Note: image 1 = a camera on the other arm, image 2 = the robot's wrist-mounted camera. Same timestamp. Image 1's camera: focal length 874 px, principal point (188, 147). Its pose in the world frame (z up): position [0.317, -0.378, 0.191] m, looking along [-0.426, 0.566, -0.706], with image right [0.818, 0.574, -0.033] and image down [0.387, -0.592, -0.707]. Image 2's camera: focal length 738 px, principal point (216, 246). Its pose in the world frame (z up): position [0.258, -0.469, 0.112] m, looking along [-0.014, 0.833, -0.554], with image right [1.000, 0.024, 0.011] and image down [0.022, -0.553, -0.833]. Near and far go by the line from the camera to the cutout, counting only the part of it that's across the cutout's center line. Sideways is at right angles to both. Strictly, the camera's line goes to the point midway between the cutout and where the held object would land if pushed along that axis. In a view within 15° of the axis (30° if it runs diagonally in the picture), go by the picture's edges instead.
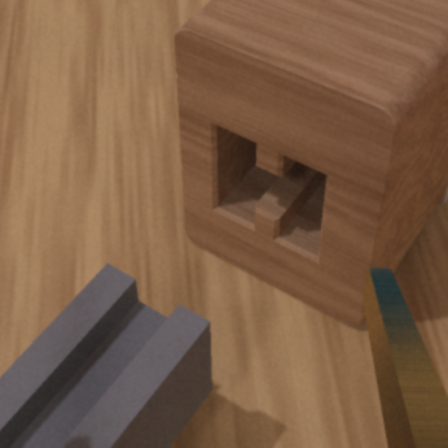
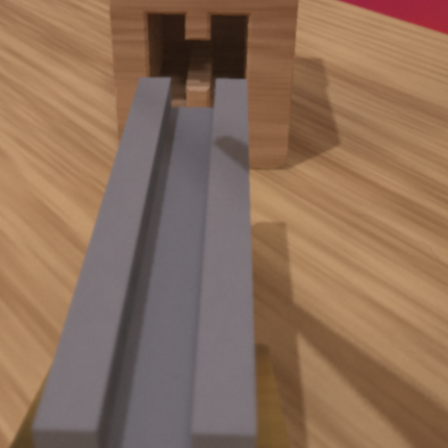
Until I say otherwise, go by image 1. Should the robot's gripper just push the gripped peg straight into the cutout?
Yes. It's lined up and straight, so push it straight in.
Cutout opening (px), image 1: (266, 194)
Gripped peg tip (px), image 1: (160, 327)
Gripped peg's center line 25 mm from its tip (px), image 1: (84, 418)
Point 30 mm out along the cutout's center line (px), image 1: (194, 279)
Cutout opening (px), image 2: (197, 64)
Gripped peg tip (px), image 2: (193, 127)
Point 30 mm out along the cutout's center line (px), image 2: (192, 104)
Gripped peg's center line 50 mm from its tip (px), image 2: (180, 236)
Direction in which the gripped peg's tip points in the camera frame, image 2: [0.02, -0.55, 0.83]
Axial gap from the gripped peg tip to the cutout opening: 43.9 mm
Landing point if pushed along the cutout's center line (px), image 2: (201, 66)
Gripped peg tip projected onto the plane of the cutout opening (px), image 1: (269, 197)
